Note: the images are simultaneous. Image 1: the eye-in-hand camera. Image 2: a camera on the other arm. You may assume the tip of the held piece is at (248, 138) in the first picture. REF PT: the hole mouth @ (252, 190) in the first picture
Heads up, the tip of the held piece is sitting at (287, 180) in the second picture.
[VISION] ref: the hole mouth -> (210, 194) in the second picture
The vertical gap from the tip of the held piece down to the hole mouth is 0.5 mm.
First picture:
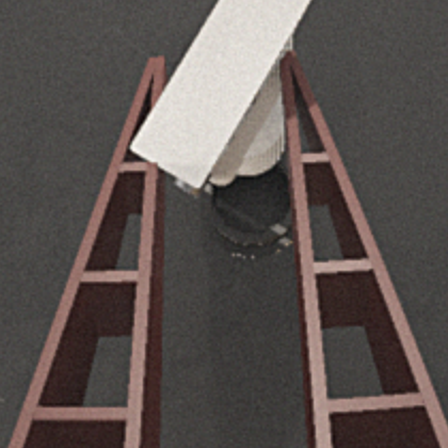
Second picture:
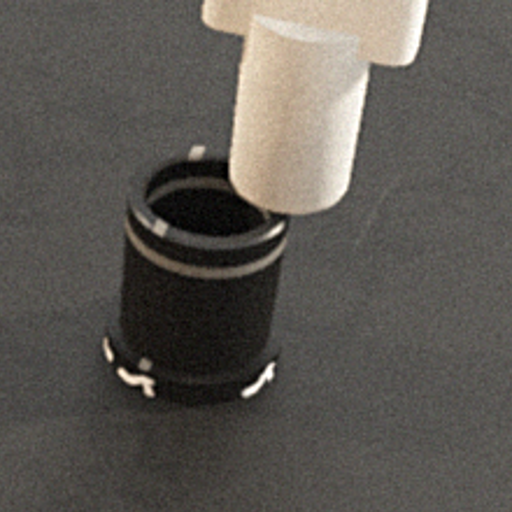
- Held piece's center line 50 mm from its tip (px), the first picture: (234, 85)
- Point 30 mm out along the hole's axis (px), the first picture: (252, 171)
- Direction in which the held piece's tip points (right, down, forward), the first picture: [0.13, 0.24, 0.96]
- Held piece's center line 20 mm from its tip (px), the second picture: (307, 48)
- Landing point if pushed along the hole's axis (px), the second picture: (287, 183)
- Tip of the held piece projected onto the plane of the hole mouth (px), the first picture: (248, 138)
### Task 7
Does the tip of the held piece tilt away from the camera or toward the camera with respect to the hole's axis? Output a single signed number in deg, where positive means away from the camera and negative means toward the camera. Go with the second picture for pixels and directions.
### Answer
-2
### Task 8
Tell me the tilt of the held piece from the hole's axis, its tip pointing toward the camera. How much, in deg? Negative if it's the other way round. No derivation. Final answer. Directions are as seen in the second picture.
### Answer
2
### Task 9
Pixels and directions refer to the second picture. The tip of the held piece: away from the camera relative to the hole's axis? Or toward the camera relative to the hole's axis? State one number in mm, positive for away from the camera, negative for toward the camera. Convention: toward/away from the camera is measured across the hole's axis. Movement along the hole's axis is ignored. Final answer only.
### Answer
5
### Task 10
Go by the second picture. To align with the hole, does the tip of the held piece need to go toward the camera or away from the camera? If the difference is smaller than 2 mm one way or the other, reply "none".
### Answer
Toward
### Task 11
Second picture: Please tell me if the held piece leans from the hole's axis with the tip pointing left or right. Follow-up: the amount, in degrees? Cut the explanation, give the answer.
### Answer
Right, 1 deg
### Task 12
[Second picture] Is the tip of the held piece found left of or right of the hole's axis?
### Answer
Right
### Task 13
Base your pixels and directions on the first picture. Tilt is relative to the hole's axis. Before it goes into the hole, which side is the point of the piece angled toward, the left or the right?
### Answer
It's angled toward the right.
